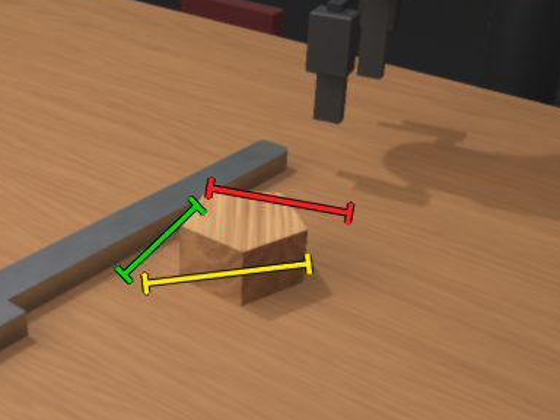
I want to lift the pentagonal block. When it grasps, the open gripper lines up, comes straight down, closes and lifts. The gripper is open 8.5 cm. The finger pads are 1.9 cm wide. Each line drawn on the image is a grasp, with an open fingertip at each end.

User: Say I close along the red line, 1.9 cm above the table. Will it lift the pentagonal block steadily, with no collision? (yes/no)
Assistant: no
